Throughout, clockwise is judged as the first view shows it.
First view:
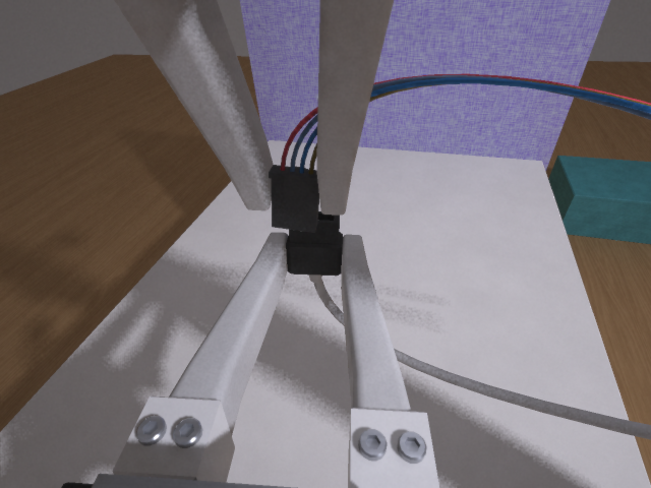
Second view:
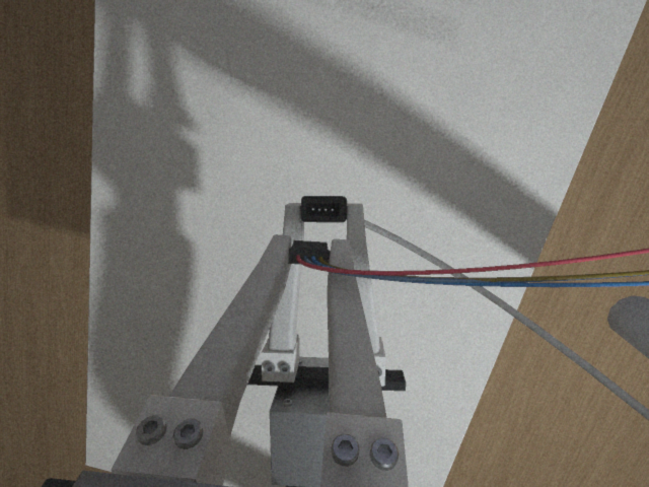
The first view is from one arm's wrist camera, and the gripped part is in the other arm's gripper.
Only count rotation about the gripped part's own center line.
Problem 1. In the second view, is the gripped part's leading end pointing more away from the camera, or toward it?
Away
